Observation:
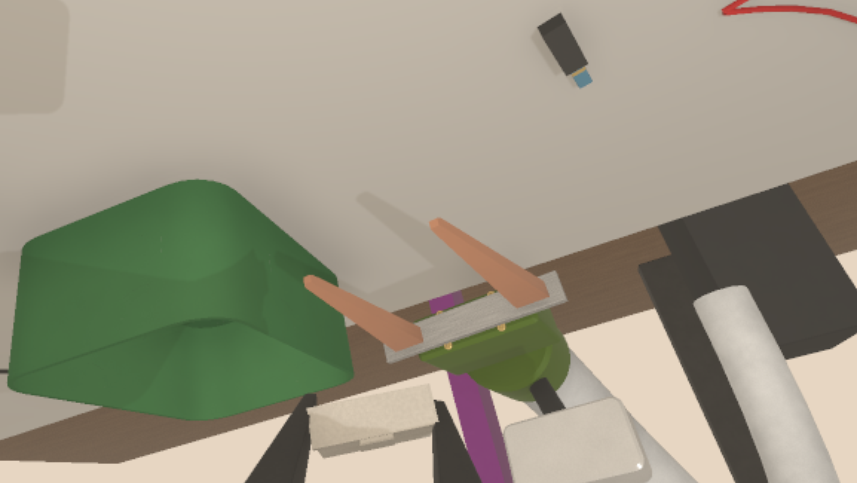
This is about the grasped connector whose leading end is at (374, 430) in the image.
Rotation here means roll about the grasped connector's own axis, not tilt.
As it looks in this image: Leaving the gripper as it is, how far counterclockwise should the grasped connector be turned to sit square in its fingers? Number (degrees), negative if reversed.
-14
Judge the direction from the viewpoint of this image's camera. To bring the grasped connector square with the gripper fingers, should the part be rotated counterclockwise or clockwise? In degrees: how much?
14° clockwise
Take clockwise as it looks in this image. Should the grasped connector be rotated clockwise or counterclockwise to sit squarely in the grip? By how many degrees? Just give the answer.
14° clockwise
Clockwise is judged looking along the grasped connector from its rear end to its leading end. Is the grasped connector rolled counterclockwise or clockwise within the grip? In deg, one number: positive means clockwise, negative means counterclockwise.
-14
